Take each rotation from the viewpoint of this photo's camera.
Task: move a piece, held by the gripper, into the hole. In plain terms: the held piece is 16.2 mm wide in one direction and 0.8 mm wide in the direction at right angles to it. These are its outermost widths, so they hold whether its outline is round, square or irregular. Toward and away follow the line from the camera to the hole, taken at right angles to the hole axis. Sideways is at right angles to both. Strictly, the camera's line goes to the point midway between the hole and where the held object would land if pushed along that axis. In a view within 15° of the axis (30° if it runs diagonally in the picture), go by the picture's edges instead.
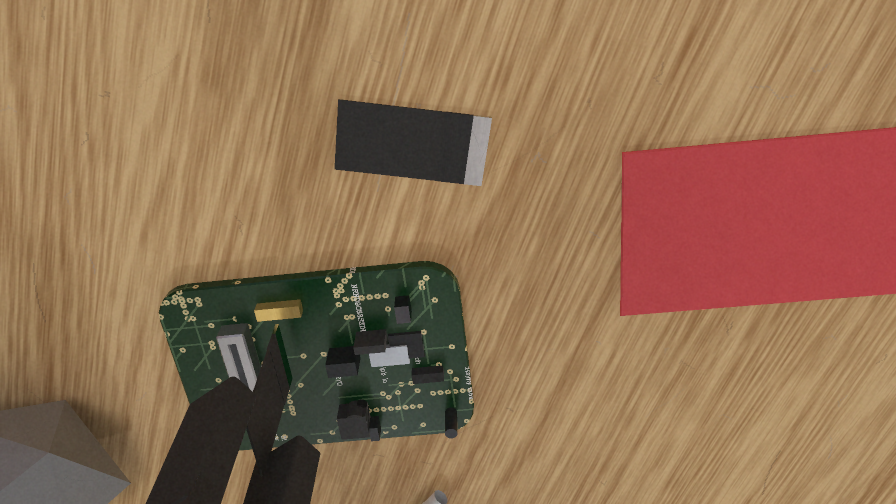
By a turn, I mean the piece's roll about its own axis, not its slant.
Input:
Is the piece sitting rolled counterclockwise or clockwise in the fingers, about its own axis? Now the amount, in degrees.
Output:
clockwise, 31°

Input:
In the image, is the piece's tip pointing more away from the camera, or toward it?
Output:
away
